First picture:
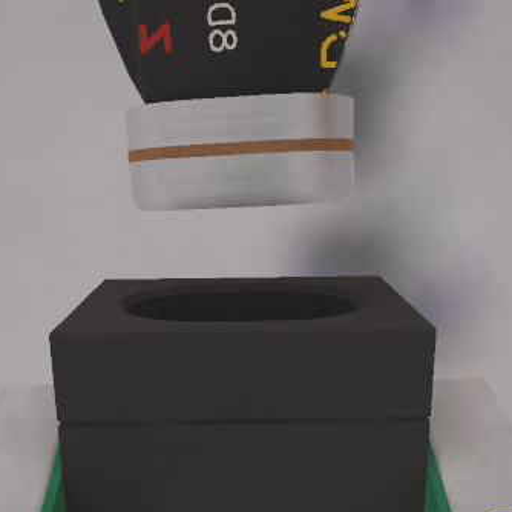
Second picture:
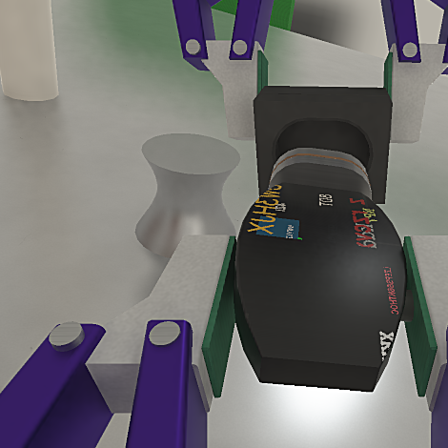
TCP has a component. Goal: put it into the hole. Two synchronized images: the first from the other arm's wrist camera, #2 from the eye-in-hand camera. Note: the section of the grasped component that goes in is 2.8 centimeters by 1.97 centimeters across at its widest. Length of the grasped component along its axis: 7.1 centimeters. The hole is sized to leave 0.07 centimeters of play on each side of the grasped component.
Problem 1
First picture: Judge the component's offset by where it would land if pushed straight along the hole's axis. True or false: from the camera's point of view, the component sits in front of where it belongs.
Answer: False
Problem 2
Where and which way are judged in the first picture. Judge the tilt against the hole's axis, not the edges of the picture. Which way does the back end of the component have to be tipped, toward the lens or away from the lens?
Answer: Toward the lens
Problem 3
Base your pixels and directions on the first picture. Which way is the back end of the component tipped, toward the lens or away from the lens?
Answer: Away from the lens
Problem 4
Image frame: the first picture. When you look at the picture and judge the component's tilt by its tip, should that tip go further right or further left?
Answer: The tip should go further left.
